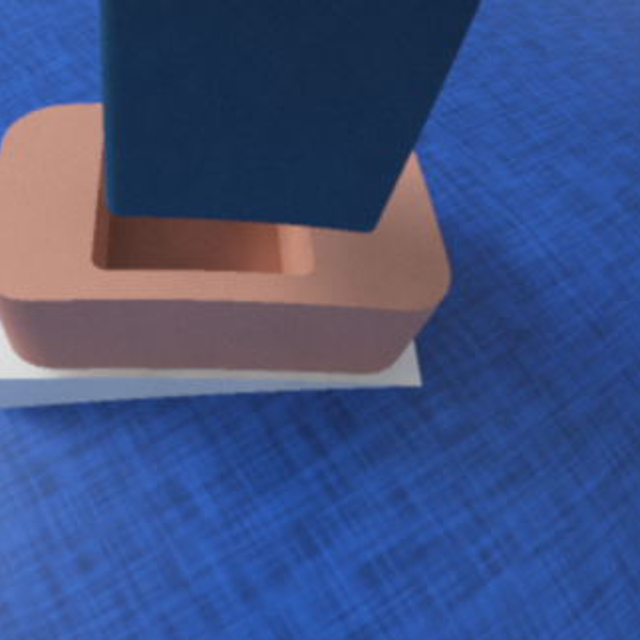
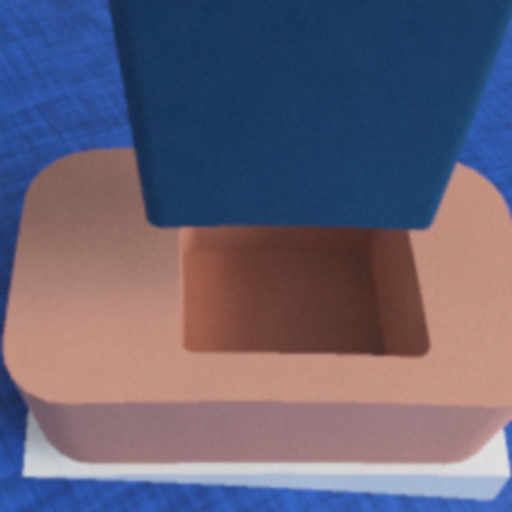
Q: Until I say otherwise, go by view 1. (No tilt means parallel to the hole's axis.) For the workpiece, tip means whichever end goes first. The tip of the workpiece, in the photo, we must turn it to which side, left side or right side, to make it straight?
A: right
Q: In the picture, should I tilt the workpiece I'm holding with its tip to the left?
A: No
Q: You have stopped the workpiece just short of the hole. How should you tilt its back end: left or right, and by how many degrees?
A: Left, 1.6°
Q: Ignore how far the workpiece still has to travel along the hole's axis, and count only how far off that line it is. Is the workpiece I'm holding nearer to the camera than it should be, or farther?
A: It's nearer than it should be.
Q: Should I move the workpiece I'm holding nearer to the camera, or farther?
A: I should move it farther.
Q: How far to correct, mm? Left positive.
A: 5 mm
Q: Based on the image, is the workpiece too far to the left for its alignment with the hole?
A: No
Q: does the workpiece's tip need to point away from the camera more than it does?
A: yes
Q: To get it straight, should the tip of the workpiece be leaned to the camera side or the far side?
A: Lean it 2.0° to the far side.
